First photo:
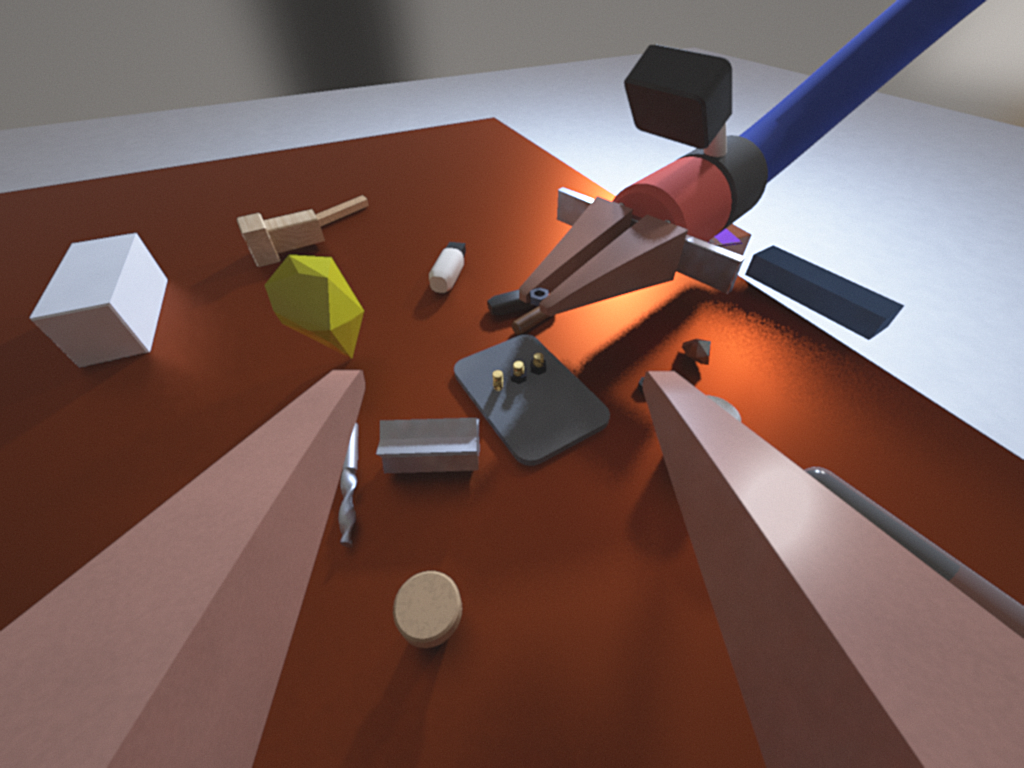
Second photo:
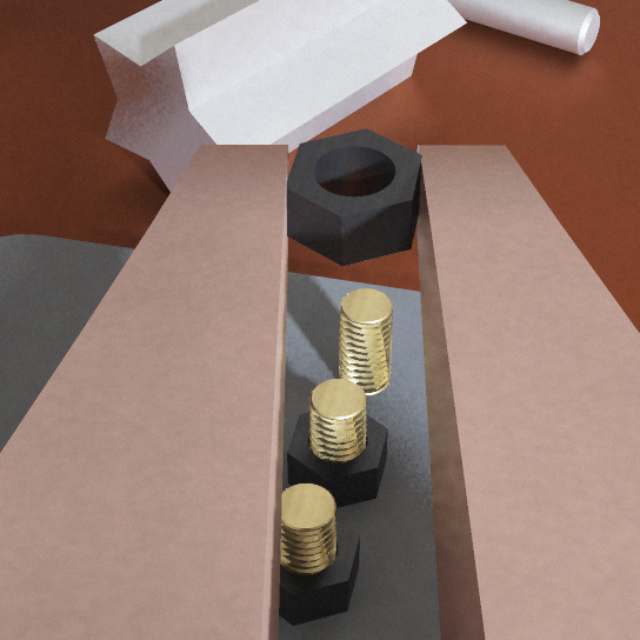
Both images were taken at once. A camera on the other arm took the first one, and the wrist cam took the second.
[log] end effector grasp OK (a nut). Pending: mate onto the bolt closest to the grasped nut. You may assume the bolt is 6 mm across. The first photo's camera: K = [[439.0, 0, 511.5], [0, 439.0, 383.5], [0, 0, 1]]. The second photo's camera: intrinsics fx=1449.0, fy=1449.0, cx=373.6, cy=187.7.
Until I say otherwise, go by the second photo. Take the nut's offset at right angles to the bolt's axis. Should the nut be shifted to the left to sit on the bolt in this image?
Yes

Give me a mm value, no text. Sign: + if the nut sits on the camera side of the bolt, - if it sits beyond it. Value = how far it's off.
3

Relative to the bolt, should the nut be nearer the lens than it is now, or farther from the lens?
Farther
